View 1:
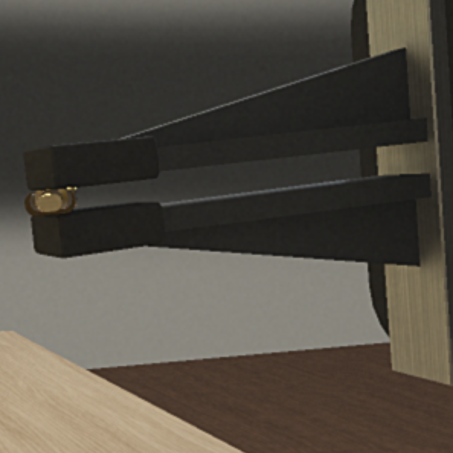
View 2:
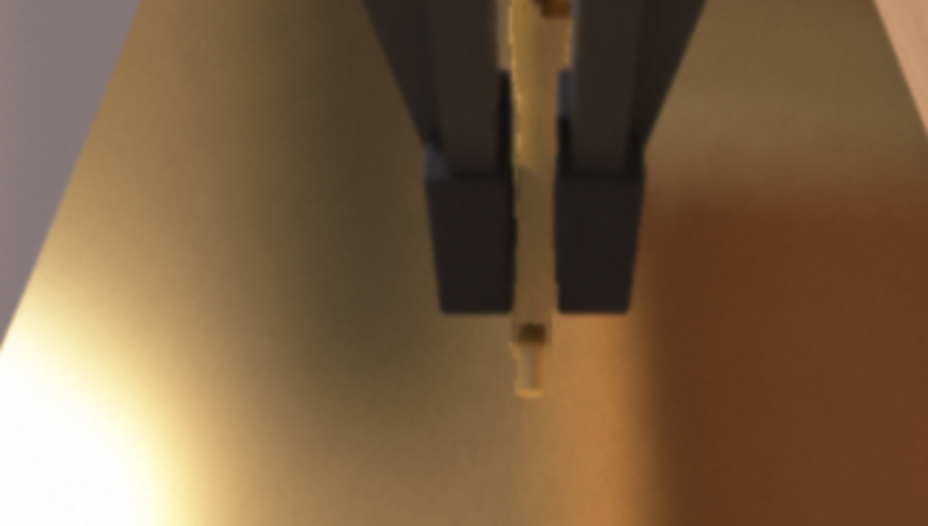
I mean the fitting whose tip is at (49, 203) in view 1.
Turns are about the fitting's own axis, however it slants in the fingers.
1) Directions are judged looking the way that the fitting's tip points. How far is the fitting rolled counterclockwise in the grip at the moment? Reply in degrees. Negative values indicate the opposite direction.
0
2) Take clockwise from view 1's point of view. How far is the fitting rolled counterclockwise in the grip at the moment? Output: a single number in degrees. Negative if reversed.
0
